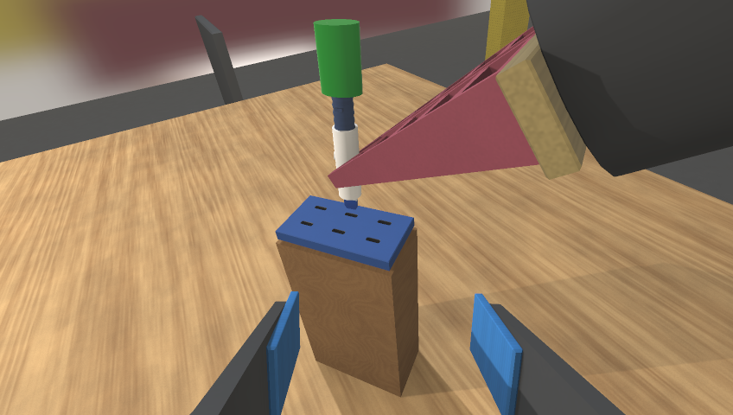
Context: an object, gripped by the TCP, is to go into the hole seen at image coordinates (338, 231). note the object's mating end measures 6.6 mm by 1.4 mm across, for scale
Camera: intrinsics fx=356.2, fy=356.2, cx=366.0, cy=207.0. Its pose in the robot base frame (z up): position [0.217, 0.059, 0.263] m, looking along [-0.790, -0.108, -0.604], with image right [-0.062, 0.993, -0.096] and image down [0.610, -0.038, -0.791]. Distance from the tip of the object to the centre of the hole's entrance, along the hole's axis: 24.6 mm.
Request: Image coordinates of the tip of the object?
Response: (351, 208)
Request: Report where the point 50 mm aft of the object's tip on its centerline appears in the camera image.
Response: (343, 107)
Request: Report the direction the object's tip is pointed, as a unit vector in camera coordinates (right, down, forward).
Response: [0.04, 0.80, 0.61]
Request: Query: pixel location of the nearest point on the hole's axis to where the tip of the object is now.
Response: (331, 195)
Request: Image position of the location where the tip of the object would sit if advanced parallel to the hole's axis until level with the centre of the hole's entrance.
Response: (357, 245)
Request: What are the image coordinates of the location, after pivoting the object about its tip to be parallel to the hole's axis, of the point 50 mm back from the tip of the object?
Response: (336, 107)
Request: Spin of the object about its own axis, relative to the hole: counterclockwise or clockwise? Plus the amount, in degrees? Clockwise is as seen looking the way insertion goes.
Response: Unclear from this view: somewhere between 8° clockwise and 22° counterclockwise. I'd look again from closer, or from another side.
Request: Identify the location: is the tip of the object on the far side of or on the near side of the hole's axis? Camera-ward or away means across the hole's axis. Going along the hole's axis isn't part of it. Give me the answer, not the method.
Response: Near side
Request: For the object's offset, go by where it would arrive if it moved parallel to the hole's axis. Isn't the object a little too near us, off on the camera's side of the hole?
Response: Yes
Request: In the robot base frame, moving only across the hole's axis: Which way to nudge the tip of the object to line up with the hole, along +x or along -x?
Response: -x
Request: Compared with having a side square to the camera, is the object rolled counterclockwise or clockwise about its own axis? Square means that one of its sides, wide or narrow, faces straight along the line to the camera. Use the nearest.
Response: Clockwise
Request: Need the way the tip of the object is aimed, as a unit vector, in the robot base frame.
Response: [0.00, -0.06, -1.00]
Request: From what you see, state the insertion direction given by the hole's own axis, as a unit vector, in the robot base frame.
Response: [0.00, 0.00, -1.00]
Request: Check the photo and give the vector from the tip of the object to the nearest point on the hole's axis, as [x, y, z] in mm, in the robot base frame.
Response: [-11.8, -11.3, 0.0]
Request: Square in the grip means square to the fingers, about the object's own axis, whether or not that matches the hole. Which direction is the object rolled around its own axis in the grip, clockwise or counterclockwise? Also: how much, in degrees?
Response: Unclear from this view: probably between 0° and 30° counterclockwise. I'd look again from closer, or from another side.
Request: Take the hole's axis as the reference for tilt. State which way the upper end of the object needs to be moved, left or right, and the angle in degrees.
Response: Left, 3 degrees
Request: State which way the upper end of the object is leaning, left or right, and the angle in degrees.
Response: Right, 3 degrees
